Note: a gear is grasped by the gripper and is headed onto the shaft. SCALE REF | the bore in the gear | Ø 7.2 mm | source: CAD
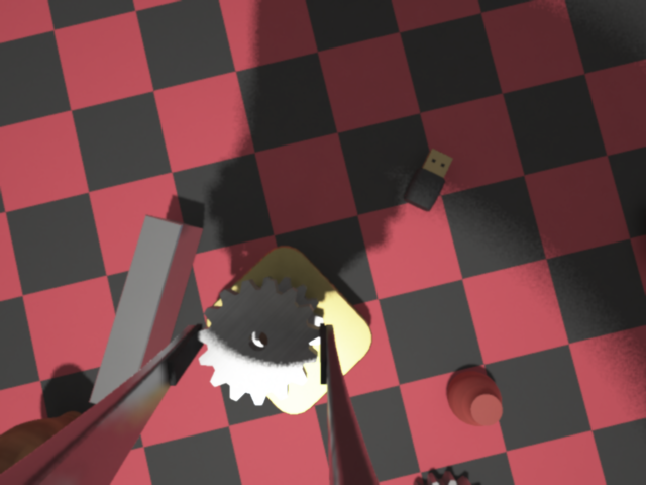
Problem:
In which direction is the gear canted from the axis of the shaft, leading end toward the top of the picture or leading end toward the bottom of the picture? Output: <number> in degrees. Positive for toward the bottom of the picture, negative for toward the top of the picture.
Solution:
1

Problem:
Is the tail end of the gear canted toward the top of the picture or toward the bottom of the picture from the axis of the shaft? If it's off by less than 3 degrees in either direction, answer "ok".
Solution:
ok

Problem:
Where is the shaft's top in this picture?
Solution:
(266, 338)

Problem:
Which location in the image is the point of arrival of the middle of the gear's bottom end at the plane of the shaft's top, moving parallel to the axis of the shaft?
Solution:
(262, 335)

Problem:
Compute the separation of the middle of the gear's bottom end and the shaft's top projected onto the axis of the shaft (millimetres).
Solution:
2.6

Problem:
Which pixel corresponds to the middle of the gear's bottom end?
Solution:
(261, 336)

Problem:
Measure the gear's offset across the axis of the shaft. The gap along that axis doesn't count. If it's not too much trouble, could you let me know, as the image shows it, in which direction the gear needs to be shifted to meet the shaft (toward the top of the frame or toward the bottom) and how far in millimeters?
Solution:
Toward the bottom of the frame, 1.3 mm

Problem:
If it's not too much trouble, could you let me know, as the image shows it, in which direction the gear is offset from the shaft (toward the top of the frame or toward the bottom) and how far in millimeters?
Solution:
Toward the top of the frame, 1.3 mm

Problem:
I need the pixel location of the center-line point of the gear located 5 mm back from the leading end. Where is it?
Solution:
(259, 339)
